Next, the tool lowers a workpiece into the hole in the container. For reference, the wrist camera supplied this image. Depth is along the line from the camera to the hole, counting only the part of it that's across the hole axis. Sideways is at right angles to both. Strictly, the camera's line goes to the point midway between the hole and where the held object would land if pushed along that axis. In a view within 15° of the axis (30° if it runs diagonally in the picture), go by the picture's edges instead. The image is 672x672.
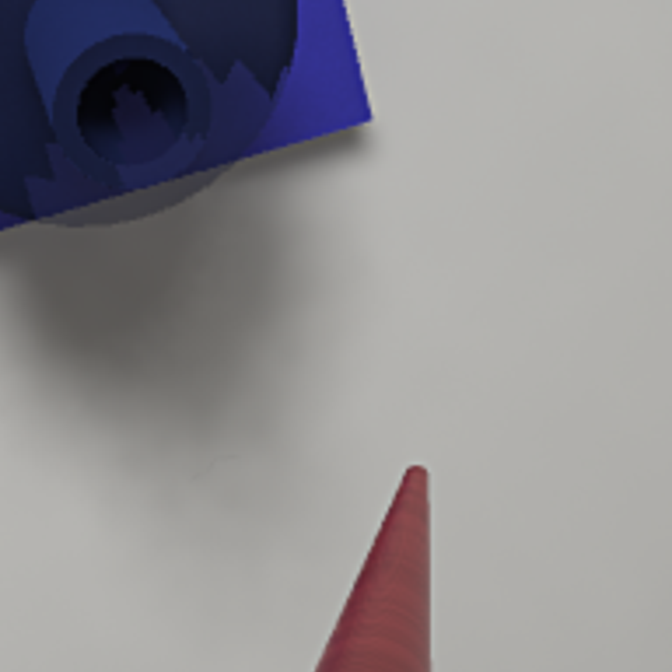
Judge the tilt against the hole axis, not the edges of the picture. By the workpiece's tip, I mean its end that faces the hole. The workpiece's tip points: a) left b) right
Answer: b
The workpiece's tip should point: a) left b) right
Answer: a
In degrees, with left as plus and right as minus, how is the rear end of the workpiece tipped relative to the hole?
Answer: +18°
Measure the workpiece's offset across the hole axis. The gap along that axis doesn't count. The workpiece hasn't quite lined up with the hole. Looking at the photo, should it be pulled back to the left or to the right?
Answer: It should be pulled back to the left.
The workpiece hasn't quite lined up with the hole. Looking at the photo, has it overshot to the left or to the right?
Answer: It has overshot to the right.
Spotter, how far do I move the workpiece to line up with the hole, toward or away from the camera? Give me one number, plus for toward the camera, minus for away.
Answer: +13.5 mm
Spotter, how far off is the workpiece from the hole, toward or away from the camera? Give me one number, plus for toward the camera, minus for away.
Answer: -13.5 mm
